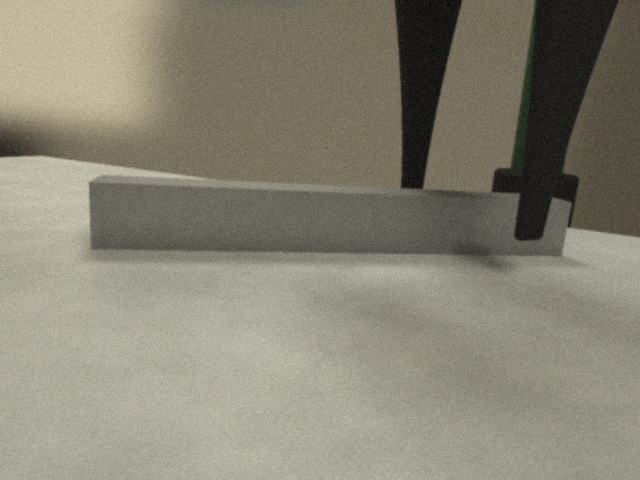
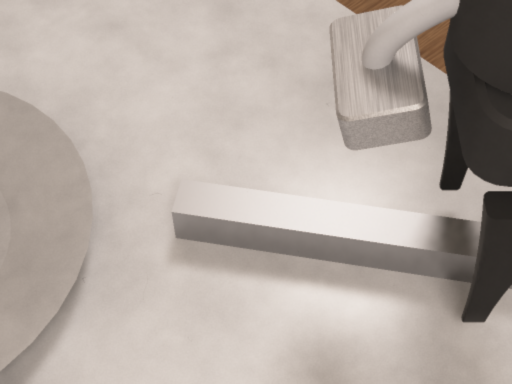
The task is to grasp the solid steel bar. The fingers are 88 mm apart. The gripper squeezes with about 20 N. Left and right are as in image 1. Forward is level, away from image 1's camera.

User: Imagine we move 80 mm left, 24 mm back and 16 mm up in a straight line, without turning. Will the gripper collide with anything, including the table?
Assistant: No
